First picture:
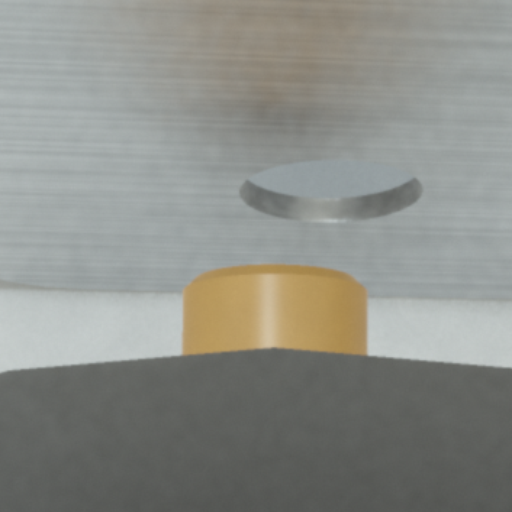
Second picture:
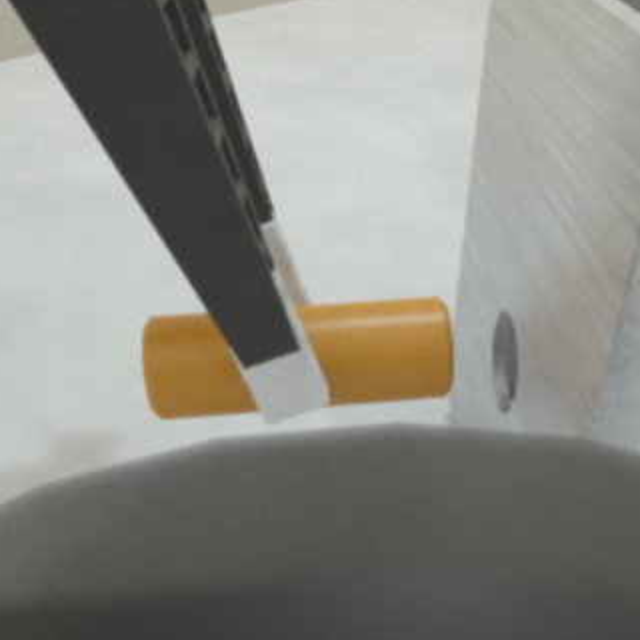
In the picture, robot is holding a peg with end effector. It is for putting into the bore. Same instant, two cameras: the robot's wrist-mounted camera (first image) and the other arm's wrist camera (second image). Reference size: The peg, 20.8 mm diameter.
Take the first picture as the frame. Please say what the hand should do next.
Tilt the peg's rear end 4° toward the camera, pivoting on its tip. Shift the peg 6.3 mm right and 0.8 mm away from the camera. Then guide it straight in.

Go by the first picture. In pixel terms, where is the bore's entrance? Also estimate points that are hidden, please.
(330, 193)

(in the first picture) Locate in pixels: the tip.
(275, 281)

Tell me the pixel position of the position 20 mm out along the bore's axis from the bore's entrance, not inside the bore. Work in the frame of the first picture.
(332, 363)

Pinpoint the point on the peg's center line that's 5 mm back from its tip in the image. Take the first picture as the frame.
(275, 325)

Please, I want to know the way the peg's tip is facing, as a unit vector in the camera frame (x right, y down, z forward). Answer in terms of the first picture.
[0.00, -0.99, 0.13]

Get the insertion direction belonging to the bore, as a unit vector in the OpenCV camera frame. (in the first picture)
[0.00, -0.98, 0.20]

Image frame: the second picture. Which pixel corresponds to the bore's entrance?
(504, 363)

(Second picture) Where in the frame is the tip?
(446, 346)

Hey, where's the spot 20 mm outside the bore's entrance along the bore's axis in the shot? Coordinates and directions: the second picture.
(405, 364)

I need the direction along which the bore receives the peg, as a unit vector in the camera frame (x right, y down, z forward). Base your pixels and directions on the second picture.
[0.99, -0.02, 0.14]

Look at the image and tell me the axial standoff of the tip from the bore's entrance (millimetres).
10.7 mm

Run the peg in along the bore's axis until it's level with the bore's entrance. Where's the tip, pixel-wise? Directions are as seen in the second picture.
(497, 346)

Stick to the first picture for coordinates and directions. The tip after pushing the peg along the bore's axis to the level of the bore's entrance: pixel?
(275, 191)

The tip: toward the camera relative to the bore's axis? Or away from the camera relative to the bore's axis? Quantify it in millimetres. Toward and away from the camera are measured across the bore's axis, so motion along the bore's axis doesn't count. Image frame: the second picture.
Away, 5.4 mm

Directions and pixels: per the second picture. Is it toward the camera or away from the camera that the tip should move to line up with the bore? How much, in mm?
Toward, 5.4 mm
